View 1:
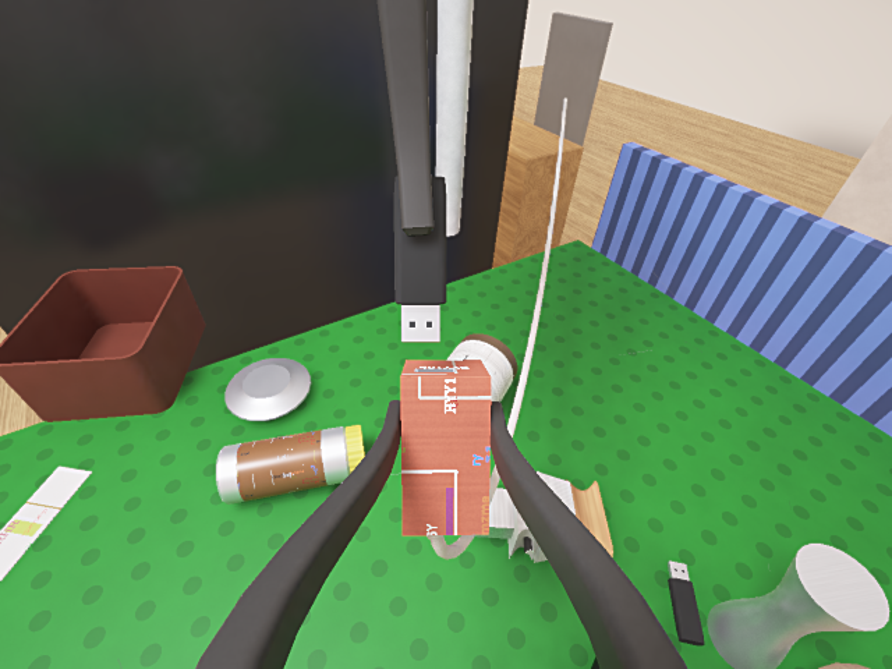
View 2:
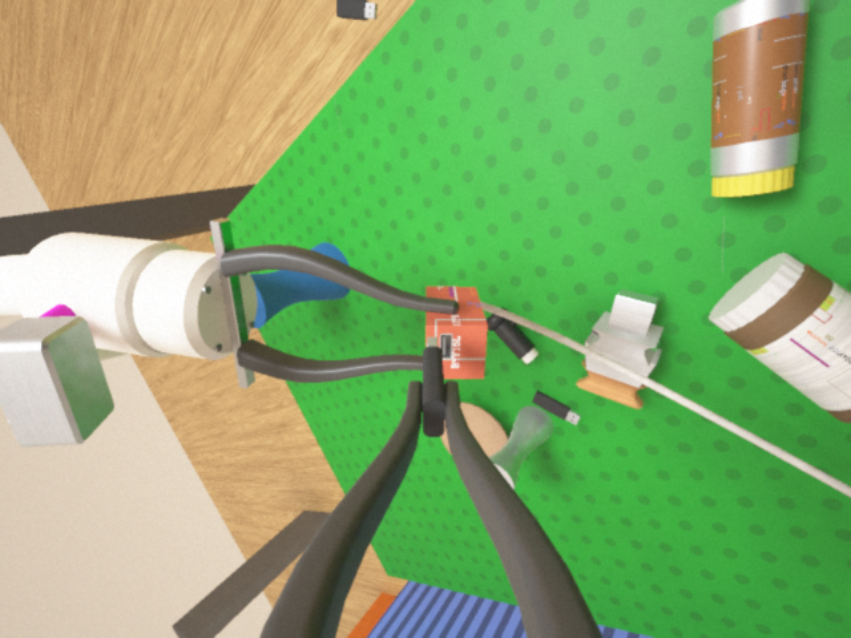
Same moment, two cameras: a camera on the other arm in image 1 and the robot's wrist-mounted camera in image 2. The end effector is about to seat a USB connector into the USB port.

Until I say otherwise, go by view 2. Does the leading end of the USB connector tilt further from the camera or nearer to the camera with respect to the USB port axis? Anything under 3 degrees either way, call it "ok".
ok
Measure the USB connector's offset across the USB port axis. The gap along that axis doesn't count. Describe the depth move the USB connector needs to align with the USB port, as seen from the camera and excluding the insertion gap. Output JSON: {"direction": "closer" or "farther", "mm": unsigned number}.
{"direction": "farther", "mm": 4.9}
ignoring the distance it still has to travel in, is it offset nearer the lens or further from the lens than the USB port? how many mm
nearer the lens, 4.9 mm
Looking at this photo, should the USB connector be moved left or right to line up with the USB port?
It should be moved right.
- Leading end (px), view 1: (421, 341)
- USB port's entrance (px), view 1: (435, 370)
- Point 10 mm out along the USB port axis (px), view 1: (435, 341)
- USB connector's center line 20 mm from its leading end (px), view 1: (420, 278)
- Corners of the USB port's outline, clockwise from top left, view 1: (416, 368), (453, 368), (453, 371), (416, 372)
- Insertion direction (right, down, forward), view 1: [0.00, 0.99, 0.13]
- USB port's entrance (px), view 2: (446, 346)
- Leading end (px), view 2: (432, 348)
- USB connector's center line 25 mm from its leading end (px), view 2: (432, 379)
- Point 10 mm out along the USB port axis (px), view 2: (447, 356)
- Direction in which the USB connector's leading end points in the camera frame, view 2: [0.00, -0.41, 0.91]
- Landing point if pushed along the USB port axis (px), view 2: (431, 338)
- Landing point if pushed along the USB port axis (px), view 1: (421, 374)
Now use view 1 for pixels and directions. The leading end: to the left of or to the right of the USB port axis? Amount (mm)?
4.6 mm left
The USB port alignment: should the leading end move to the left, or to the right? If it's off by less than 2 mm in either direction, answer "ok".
Right
